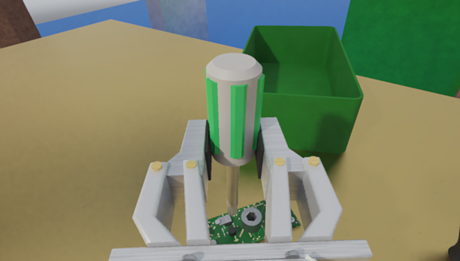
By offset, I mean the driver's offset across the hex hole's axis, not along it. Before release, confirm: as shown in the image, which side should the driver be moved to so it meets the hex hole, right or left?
Right

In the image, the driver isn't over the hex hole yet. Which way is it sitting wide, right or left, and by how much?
Left, 14 mm

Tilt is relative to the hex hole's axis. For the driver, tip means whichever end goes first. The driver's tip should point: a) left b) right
b

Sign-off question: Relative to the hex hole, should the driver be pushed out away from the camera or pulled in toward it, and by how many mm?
Out away from the camera, 3 mm

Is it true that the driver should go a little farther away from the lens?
Yes

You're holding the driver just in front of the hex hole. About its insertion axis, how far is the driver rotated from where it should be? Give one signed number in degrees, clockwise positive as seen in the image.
+18°

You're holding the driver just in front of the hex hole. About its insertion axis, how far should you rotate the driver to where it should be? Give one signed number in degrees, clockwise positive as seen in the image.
-18°
